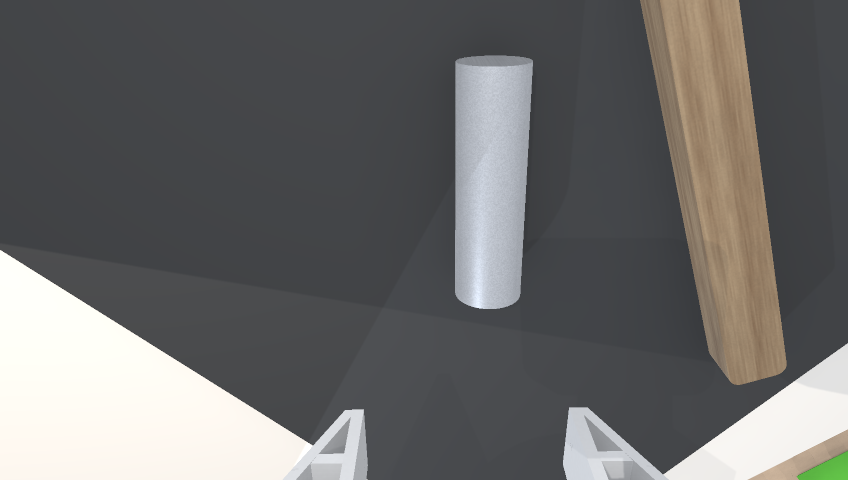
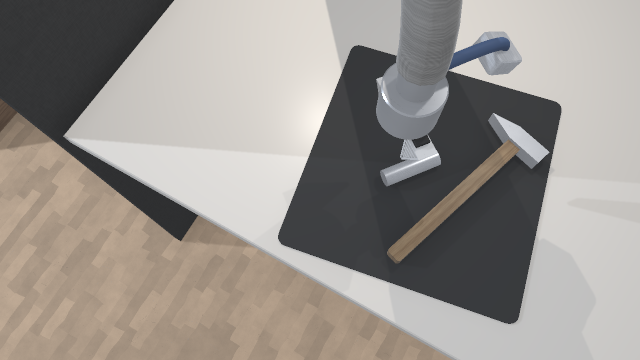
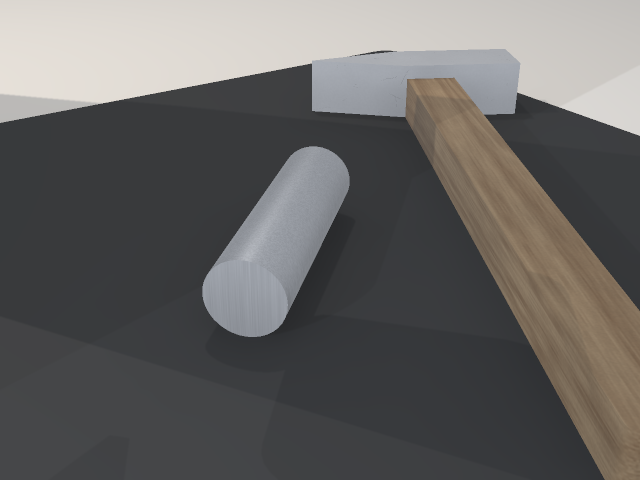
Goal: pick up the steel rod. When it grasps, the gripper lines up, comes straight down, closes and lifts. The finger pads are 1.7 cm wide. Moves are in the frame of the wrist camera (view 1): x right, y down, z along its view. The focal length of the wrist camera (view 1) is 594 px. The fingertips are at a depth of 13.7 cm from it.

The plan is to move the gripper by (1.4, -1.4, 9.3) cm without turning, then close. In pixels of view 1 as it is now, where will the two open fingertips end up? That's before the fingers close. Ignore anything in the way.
(425, 321) and (544, 320)

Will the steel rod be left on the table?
Yes.

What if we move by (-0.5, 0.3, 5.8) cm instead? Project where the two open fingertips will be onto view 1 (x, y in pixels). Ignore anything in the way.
(368, 389) and (508, 388)

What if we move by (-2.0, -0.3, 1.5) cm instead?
(291, 405) and (471, 403)

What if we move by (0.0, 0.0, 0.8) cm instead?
(368, 427) and (558, 425)

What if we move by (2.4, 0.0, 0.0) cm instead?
(470, 438) and (671, 436)
